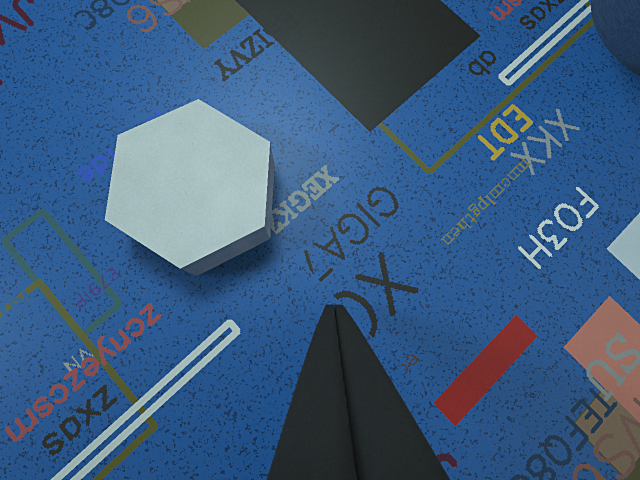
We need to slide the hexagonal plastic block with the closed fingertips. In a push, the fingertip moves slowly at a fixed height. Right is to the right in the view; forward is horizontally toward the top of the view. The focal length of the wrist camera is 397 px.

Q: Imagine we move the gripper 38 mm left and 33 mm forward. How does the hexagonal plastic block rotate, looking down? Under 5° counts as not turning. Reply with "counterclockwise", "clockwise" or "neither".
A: neither

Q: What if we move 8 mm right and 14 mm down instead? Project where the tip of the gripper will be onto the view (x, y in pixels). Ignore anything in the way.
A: (351, 309)

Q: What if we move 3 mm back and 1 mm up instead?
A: (334, 316)

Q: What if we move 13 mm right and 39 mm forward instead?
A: (367, 209)

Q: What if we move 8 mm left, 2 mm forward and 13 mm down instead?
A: (312, 305)
